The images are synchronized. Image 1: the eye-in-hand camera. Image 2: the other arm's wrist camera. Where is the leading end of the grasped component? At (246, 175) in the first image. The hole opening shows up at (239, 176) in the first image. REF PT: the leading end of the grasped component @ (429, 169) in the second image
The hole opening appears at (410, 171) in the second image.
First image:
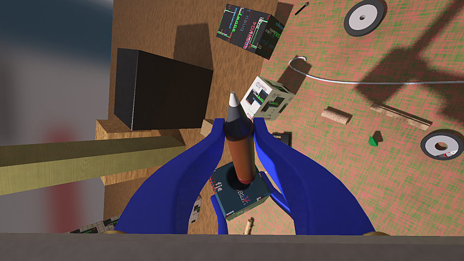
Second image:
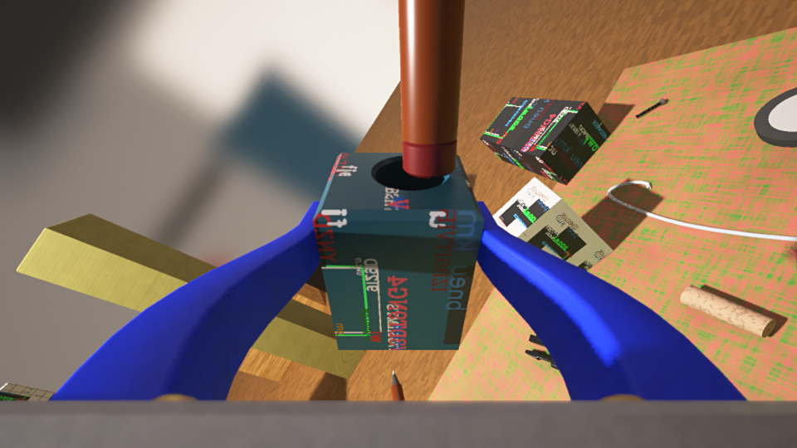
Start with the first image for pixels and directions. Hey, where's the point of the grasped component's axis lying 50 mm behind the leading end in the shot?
(241, 147)
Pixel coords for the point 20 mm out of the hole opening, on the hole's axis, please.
(239, 170)
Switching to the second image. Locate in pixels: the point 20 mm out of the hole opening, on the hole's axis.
(411, 102)
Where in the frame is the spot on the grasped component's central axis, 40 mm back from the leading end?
(431, 6)
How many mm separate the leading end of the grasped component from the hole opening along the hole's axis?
1.2 mm
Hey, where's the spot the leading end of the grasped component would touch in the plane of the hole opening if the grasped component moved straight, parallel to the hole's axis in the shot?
(428, 173)
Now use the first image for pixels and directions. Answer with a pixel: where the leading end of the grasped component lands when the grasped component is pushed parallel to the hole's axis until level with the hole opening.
(246, 175)
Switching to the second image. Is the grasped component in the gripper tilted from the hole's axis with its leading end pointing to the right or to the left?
right
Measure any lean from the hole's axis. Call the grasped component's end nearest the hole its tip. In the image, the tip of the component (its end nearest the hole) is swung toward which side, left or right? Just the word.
right
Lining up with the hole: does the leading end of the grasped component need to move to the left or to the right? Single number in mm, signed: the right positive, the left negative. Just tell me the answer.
-5.7
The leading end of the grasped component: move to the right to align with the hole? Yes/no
no
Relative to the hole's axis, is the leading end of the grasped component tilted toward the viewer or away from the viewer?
toward
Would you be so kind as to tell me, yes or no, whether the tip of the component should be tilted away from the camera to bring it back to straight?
Yes
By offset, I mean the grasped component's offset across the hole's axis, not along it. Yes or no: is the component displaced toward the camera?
Yes
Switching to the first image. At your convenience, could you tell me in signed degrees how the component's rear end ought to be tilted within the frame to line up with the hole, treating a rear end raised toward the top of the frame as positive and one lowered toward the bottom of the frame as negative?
-5°
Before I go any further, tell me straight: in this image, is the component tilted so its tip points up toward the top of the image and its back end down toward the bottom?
No
